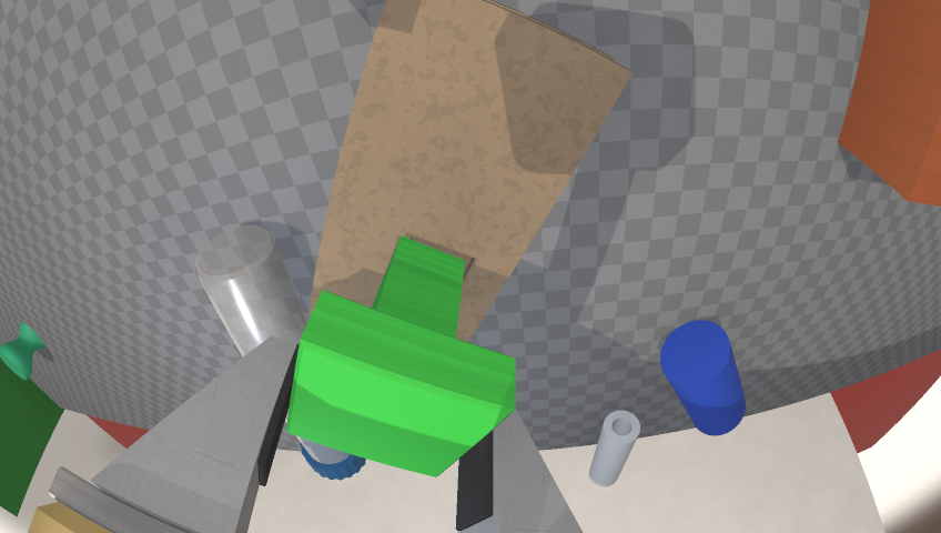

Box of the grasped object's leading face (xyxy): [371, 235, 465, 326]
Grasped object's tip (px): [415, 285]
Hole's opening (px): [427, 286]

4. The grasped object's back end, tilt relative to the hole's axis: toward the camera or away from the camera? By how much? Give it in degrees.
0°
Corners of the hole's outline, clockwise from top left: [412, 238], [475, 259], [440, 325], [385, 308]
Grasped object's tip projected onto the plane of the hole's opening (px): [416, 276]

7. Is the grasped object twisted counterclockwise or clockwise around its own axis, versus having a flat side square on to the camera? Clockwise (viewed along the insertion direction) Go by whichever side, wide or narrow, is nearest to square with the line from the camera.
Clockwise
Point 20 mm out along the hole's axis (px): [419, 339]
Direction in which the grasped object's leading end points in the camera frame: [0.07, -0.64, 0.77]

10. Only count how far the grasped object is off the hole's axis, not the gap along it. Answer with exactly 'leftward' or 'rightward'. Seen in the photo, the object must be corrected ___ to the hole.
rightward

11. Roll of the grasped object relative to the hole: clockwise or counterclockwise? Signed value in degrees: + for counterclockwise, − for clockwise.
-2

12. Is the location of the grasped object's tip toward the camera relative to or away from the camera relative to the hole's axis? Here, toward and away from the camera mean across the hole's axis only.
Toward

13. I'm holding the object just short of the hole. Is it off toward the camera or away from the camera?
It's off toward the camera.
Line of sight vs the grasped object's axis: 44°
